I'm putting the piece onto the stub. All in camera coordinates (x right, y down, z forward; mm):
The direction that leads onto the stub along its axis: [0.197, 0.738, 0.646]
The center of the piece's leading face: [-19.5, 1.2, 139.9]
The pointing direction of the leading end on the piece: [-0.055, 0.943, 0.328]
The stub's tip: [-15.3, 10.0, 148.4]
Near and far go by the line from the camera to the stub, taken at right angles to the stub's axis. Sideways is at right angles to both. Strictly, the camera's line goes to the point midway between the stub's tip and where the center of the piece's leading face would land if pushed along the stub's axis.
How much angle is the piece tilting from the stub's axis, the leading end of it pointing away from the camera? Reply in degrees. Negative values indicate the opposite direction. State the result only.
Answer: -17
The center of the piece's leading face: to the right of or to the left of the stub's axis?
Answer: Left
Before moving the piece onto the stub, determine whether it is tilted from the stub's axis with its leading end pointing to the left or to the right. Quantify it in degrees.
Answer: 20 deg left
